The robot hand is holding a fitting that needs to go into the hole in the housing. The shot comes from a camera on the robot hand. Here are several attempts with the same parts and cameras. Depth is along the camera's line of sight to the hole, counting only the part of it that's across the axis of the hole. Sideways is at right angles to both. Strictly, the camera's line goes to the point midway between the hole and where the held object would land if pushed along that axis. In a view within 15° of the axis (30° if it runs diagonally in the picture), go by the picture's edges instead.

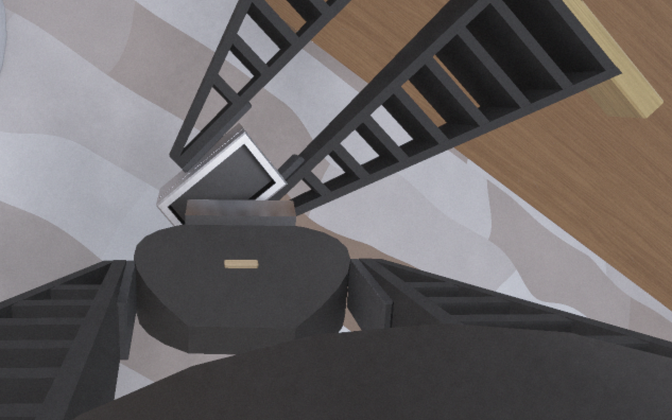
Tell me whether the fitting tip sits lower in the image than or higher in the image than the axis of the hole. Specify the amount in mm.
Lower, 4 mm
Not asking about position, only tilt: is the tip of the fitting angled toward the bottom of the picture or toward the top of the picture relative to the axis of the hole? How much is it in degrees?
Up, 11 degrees
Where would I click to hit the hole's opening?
(221, 195)
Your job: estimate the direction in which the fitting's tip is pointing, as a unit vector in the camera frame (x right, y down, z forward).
[0.06, -0.44, 0.89]

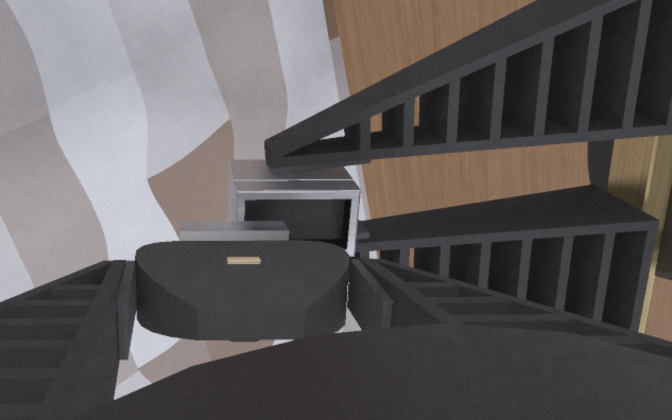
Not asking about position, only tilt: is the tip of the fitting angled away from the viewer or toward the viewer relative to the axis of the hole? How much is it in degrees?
Away, 7 degrees
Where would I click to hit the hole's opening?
(296, 225)
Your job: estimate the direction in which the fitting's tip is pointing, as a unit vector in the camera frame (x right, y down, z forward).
[-0.01, -0.29, 0.96]

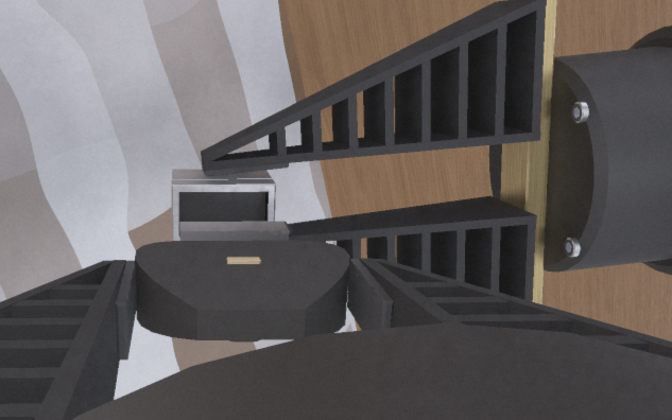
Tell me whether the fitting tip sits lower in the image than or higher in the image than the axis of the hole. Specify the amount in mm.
0 mm
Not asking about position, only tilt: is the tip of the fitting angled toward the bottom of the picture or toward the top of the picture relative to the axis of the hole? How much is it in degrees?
0 degrees
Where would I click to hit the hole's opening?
(223, 214)
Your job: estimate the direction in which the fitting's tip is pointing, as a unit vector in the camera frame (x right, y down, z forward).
[-0.01, -0.29, 0.96]

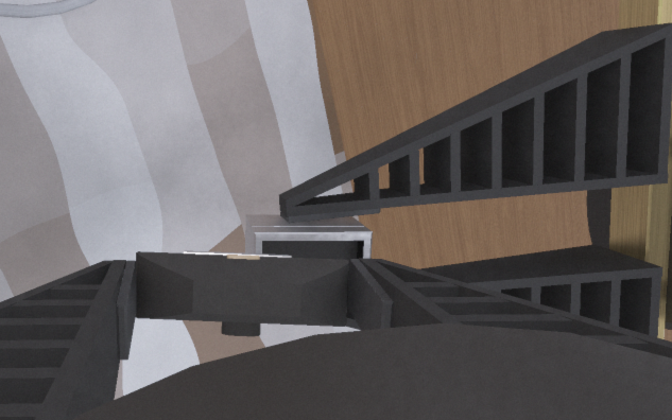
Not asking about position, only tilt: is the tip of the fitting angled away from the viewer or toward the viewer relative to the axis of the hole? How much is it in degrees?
Away, 10 degrees
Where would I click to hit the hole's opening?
(312, 266)
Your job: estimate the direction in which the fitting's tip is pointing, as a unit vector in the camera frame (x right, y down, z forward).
[0.02, -0.05, 1.00]
